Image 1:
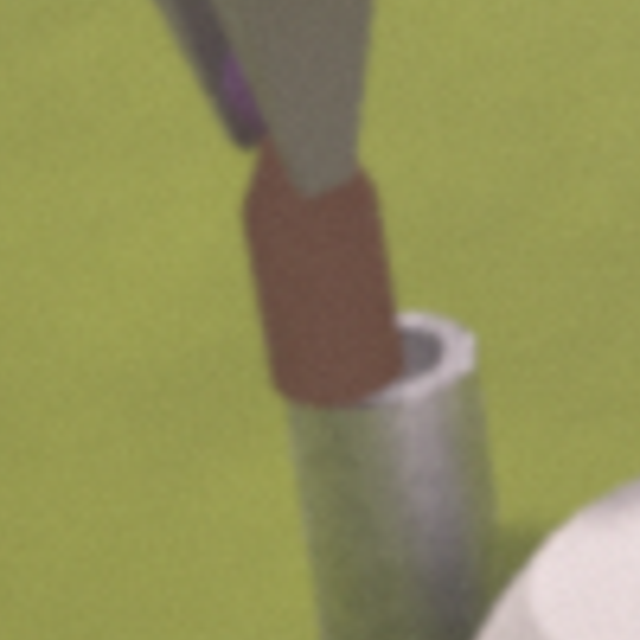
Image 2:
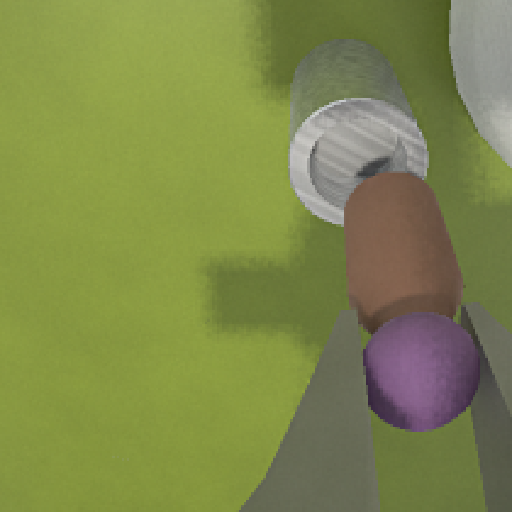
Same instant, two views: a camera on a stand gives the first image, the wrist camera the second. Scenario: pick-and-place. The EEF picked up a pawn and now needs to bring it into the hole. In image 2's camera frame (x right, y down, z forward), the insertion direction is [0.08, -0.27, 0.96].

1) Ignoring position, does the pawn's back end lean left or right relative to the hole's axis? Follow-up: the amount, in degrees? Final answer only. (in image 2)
Left, 1°
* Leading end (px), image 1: (339, 376)
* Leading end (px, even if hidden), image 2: (391, 213)
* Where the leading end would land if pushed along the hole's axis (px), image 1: (342, 396)
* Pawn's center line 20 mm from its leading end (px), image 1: (314, 231)
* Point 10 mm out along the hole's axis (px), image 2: (362, 191)
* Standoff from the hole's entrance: 2.8 mm
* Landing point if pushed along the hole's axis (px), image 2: (389, 206)
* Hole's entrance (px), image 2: (358, 165)
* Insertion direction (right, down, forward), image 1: [0.05, 0.90, 0.43]

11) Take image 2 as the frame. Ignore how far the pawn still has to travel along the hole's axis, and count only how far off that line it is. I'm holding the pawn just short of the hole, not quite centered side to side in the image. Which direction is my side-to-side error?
Rightward.

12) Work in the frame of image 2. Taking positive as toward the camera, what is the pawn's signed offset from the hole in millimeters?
-9.0 mm

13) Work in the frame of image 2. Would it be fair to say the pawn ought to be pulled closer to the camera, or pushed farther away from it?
pulled
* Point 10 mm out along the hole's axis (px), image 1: (367, 287)
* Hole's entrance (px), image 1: (377, 358)
